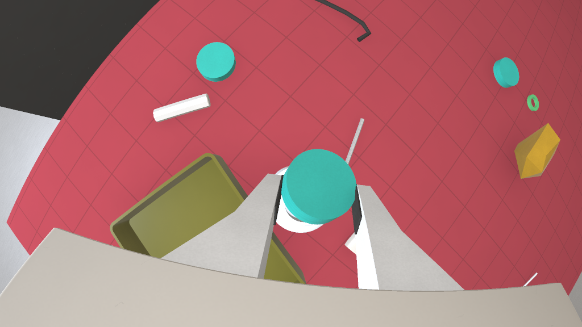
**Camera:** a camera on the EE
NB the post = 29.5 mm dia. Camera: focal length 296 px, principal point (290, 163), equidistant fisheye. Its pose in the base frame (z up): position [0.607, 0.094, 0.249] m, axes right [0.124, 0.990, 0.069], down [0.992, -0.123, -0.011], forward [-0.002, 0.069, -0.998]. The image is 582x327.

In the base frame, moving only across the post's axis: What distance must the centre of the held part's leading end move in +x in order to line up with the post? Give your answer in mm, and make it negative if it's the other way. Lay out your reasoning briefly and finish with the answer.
Move right ≈ -0.8 mm, along [0.12, 0.99, 0.00]
Move down in the image ≈ 9.9 mm, along [0.99, -0.12, 0.00]
x: -0.8 × 0.12 + 9.9 × 0.99 = 9.7 mm
Final answer: +9.7

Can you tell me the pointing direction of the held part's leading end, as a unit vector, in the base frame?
[0.35, -0.22, -0.91]

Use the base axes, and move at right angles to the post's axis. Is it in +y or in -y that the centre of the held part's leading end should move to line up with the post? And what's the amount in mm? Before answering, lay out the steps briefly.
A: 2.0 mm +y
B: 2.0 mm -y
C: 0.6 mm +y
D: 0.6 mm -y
Move right ≈ -0.8 mm, along [0.12, 0.99, 0.00]
Move down in the image ≈ 9.9 mm, along [0.99, -0.12, 0.00]
y: -0.8 × 0.99 + 9.9 × -0.12 = -2.0 mm
Final answer: B

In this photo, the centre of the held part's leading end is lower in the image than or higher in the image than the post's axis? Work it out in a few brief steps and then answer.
Leading end at (314, 190), post at (304, 202)
Gap along the axis ≈ 35.7 mm
Pushed straight on, it lands at (305, 185)
Its miss has a component of 16.5 px up in the image
Scale that way ≈ 1.67 px/mm
Offset = 16.5 / 1.67 = 9.9 mm
Final answer: higher

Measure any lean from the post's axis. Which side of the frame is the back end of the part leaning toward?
Right

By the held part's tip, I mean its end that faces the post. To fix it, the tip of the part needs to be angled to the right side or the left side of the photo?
It needs to be angled to the right side.

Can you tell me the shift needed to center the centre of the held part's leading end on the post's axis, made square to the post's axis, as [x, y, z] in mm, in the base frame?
[9.7, -2.0, 0.0]

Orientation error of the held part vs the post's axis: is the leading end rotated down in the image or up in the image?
down

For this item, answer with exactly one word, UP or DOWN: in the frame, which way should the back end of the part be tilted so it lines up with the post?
DOWN

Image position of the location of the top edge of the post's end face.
(304, 178)

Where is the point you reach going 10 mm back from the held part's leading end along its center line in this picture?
(321, 183)

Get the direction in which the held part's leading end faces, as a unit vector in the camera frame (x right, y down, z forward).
[-0.24, 0.39, 0.89]

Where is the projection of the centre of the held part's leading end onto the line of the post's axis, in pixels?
(313, 211)

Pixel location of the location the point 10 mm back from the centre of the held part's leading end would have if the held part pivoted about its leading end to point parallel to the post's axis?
(318, 192)
